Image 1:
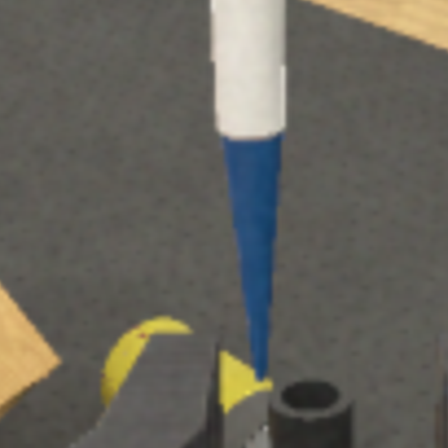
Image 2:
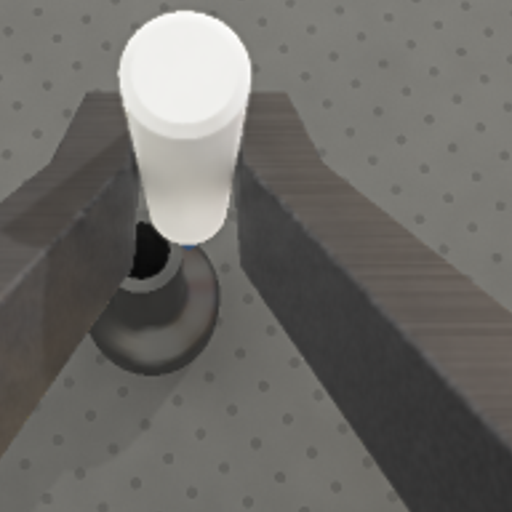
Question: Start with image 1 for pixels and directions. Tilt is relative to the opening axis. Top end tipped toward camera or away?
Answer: away
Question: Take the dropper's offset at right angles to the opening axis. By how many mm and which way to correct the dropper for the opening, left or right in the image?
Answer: 7.8 mm right
